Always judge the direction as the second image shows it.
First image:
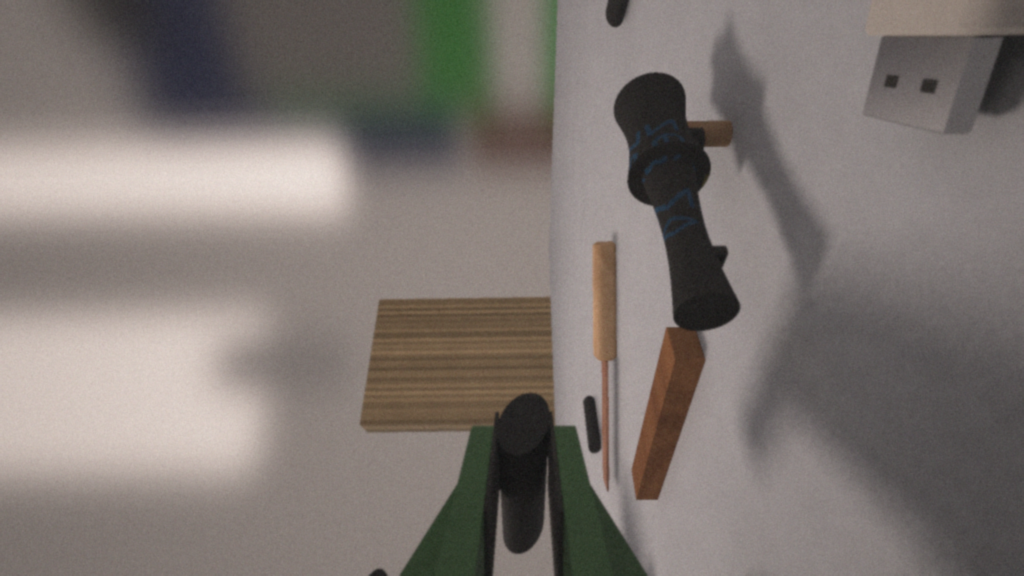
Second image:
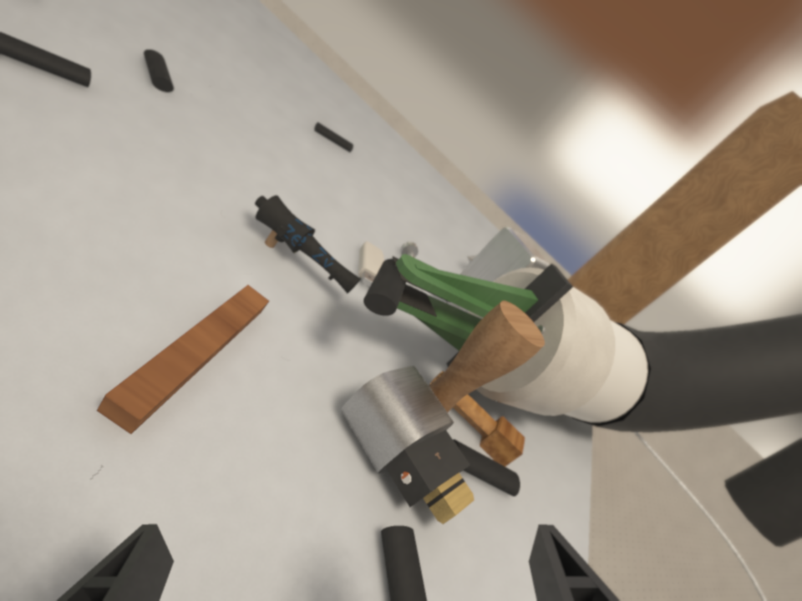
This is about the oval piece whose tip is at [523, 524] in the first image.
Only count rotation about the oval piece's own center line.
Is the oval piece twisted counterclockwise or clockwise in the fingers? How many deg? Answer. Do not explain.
19° counterclockwise
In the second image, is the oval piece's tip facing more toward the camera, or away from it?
Toward
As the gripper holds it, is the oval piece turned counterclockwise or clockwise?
Counterclockwise
